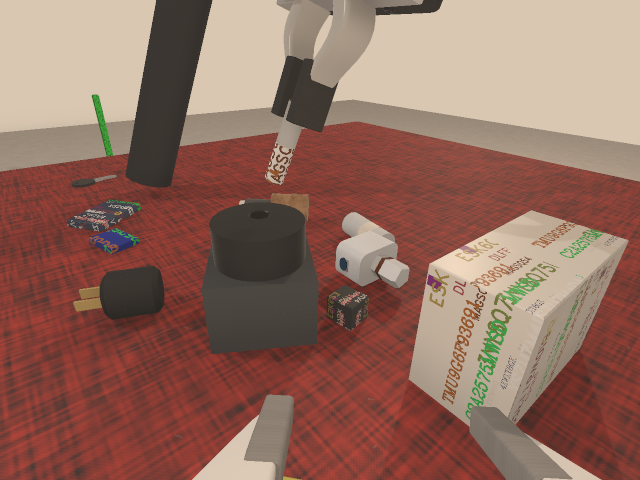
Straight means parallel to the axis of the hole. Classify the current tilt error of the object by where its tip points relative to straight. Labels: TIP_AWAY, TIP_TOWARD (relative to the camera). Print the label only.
TIP_AWAY

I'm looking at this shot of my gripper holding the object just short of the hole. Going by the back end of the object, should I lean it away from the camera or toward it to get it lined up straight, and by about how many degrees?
Away from the camera, 7°

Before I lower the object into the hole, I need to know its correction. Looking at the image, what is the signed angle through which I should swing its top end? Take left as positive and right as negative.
19°

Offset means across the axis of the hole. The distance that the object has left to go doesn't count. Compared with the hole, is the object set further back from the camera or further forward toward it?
Further back

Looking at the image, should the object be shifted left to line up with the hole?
Yes

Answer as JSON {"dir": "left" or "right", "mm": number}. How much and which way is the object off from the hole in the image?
{"dir": "right", "mm": 8.8}

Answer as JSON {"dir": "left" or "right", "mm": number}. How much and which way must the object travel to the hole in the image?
{"dir": "left", "mm": 8.8}
